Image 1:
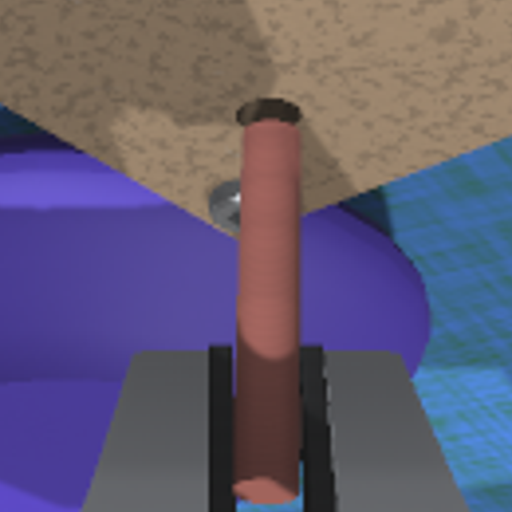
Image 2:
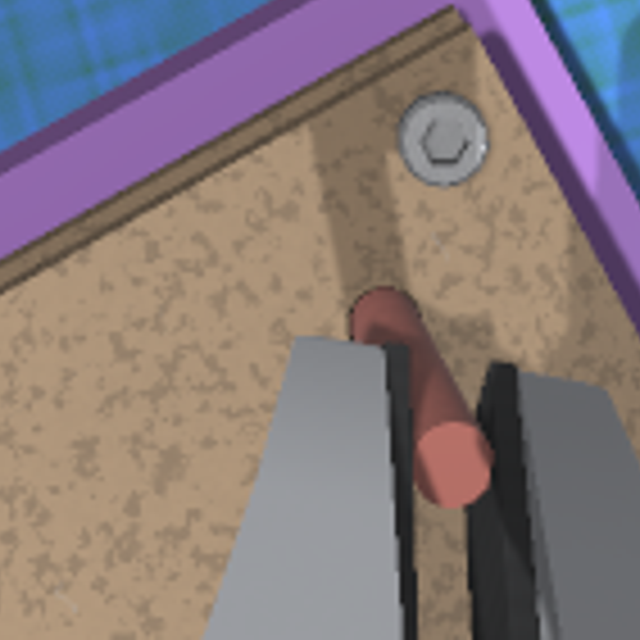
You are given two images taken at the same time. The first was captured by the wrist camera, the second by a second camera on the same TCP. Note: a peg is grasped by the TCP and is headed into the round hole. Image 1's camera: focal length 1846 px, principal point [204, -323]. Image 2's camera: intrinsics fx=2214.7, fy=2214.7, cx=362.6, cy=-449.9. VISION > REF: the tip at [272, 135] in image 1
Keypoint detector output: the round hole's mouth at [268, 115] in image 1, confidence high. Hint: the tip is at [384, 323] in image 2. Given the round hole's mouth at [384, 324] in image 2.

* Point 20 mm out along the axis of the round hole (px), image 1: [275, 365]
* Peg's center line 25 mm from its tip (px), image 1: [266, 460]
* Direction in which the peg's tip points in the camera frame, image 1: [0.04, -0.72, 0.69]
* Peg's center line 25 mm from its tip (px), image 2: [446, 452]
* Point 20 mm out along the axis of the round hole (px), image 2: [417, 420]
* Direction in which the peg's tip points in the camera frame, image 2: [-0.13, 0.05, 0.99]
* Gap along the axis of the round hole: 1.5 mm
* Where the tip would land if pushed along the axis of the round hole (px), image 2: [382, 316]
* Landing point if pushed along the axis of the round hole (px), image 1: [271, 118]
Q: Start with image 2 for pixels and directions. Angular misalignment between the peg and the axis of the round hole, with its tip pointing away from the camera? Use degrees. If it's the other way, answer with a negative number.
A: -1
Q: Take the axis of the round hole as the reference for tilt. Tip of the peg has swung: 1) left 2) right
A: 1
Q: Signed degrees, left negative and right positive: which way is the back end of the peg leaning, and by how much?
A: +2°
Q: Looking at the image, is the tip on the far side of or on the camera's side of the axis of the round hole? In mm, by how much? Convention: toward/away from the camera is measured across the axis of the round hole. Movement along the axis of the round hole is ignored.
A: Camera's side, 0.5 mm
